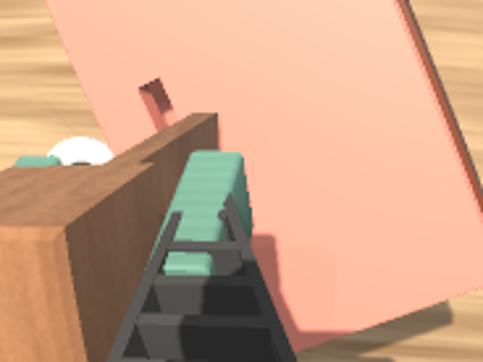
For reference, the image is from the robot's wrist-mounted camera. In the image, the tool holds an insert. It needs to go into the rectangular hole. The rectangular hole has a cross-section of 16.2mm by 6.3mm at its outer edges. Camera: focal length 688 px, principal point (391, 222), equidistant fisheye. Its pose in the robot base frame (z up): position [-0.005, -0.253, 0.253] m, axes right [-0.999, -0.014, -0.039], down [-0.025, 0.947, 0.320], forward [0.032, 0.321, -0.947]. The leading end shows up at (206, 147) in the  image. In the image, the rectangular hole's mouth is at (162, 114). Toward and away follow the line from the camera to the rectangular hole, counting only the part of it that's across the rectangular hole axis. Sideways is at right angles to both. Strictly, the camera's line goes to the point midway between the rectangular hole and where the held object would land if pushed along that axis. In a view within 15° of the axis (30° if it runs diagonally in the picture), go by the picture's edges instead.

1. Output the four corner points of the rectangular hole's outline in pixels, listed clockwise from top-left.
(137, 88), (159, 77), (188, 140), (165, 150)
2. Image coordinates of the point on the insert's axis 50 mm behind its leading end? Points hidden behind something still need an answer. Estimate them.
(128, 210)
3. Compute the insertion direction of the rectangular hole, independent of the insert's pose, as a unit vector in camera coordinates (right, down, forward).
[0.04, -0.32, 0.95]
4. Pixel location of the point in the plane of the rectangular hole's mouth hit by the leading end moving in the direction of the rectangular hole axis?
(210, 144)
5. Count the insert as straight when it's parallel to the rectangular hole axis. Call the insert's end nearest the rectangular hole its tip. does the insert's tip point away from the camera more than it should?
yes
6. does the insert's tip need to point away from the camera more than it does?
no
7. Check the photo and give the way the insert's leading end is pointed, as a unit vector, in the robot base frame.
[0.04, 0.02, -1.00]
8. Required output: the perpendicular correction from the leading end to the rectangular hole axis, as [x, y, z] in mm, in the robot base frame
[11.4, -7.3, 0.0]
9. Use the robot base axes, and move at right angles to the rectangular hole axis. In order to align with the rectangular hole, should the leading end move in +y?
No
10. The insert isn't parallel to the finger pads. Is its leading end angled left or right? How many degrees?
0°
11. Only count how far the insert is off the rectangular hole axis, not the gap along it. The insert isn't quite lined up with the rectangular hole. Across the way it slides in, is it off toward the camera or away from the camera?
toward
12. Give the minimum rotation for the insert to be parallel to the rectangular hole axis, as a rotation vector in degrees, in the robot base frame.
[-1, 2, 0]
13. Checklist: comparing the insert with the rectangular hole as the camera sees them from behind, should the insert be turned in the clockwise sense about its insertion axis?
No
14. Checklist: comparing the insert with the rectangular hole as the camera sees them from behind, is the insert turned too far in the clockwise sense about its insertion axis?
Yes
